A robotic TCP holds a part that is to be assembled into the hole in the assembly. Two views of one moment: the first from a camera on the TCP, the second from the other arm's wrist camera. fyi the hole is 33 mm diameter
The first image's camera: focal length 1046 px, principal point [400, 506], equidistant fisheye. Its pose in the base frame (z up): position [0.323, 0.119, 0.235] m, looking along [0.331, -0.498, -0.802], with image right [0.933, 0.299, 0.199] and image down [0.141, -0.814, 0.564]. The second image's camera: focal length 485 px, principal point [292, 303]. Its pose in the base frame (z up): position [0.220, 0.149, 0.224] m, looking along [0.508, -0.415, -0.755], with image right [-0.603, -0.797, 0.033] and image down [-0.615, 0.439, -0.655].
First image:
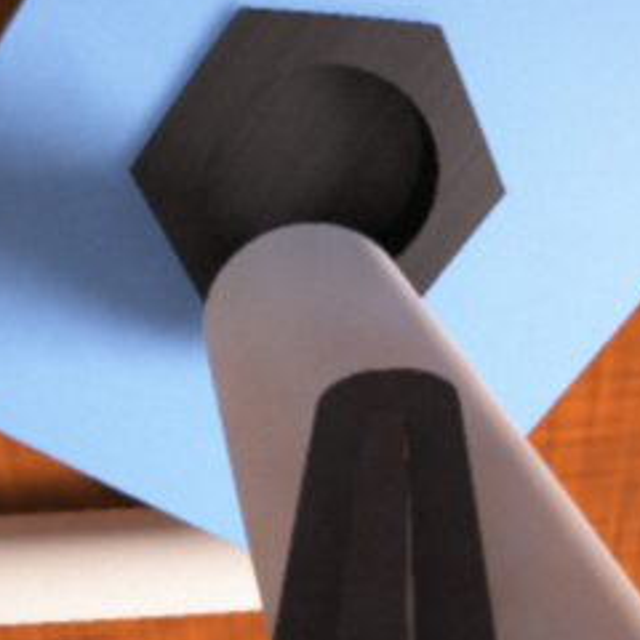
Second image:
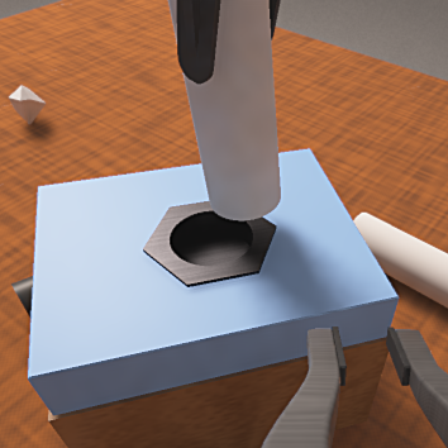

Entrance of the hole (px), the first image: [323, 179]
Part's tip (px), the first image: [307, 324]
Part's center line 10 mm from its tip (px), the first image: [320, 352]
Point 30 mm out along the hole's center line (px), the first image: [359, 255]
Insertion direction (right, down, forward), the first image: [-0.20, -0.56, 0.80]
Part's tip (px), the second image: [245, 197]
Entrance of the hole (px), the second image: [211, 236]
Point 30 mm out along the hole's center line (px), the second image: [203, 171]
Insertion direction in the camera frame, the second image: [-0.03, 0.65, 0.75]
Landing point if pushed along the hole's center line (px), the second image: [246, 219]
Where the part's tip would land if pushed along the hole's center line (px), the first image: [298, 291]
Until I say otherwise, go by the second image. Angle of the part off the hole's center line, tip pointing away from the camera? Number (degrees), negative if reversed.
0.5
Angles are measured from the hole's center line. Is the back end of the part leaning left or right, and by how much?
Left, 4.0°
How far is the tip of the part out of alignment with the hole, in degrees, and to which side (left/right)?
4.0 degrees, right
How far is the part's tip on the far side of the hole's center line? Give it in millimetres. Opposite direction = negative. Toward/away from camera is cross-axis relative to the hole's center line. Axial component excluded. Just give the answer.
9
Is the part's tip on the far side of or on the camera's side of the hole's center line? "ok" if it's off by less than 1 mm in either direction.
Far side
